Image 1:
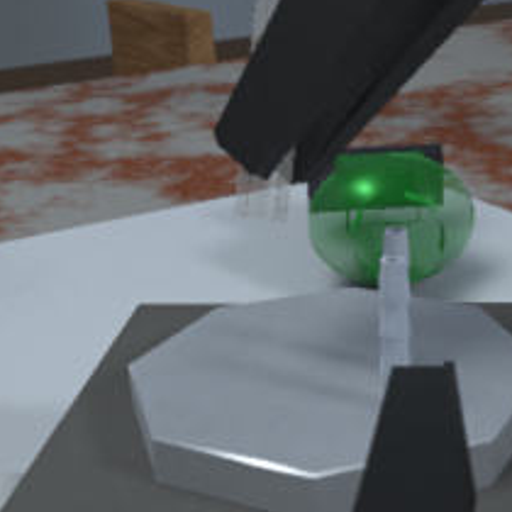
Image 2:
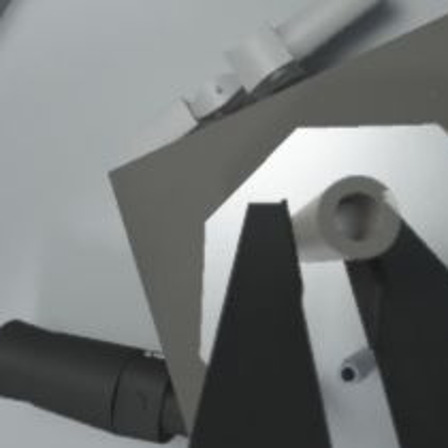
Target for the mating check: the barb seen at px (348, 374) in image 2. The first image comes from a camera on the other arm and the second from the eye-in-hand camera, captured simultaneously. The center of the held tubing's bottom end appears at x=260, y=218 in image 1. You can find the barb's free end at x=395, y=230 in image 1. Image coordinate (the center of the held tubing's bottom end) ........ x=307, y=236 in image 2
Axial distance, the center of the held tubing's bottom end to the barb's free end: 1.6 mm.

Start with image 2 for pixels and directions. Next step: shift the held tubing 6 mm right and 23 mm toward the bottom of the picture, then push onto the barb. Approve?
Not yet. Swing the held tubing's rear end 20.3 degrees left, pivoting on its leading end. Then make that move, and slide it straight on.
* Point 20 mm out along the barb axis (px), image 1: x=393, y=112
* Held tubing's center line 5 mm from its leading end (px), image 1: x=263, y=189
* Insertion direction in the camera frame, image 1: [0.03, 0.92, 0.39]
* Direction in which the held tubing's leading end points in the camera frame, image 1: [-0.12, 0.99, 0.08]
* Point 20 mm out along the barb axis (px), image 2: x=322, y=394
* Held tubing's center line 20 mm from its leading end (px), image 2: x=325, y=229
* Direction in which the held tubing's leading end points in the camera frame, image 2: [0.00, 0.14, 0.99]
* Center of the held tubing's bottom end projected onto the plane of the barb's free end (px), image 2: x=309, y=237
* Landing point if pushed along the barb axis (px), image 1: x=260, y=227
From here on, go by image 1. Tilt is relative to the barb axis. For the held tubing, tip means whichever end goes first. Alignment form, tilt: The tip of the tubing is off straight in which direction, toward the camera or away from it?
The tip is off straight by 18.2° toward the camera.
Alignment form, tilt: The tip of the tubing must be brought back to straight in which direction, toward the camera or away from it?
The tip must be brought back 18.2° away from the camera.
